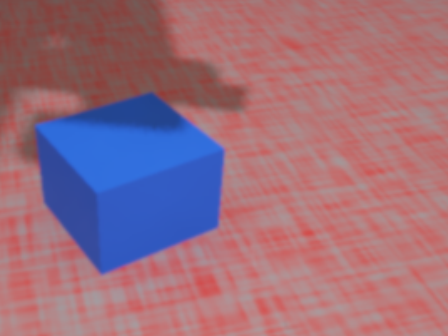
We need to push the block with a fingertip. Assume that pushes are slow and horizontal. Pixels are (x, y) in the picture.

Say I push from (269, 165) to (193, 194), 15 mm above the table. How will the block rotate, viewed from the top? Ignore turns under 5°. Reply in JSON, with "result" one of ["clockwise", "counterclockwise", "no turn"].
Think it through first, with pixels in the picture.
In the picture, it goes mostly left.
The center of mass is at (128, 177). Projected to the push's height, it's at (128, 187).
The push's line passes below the center of mass.
Pushing left, below the center of mass, turns it clockwise.
Answer: {"result": "clockwise"}
